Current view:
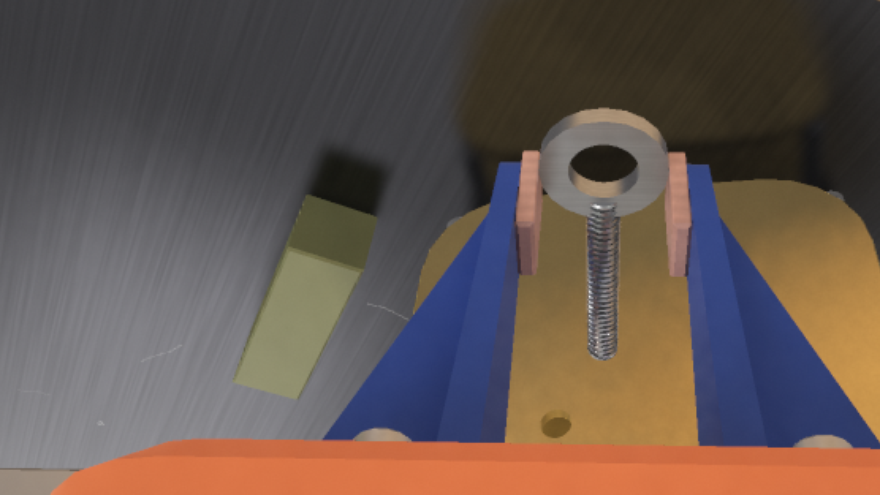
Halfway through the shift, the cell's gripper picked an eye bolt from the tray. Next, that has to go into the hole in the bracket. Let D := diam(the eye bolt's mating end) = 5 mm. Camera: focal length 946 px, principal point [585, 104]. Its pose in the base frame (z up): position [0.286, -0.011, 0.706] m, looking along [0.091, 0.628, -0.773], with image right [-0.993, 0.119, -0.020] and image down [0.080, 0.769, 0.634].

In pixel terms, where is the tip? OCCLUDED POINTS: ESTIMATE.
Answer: [602, 349]

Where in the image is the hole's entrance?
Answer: [555, 423]

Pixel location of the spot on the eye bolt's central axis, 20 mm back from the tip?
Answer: [603, 264]

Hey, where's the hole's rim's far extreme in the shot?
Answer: [553, 410]

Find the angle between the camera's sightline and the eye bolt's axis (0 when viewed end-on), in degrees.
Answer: 37

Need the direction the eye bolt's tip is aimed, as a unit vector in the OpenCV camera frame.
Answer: [0.01, 0.78, 0.63]

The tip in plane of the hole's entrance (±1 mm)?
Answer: No

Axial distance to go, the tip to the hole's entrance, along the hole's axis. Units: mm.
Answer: 20.4 mm

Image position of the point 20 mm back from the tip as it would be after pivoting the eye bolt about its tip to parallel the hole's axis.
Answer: [587, 266]

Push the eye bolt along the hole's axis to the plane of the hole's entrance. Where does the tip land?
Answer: [615, 420]

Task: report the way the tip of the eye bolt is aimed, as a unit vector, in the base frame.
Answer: [0.11, 0.99, 0.01]

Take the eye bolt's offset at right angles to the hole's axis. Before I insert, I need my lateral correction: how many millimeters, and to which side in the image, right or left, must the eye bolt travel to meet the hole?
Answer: 10.2 mm, left

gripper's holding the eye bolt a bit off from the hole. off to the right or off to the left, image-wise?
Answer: to the right

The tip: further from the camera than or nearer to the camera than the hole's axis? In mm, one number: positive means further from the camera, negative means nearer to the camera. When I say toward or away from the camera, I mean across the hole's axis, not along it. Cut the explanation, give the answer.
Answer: -2.1

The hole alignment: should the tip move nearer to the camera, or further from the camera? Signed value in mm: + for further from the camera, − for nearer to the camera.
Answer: 2.1
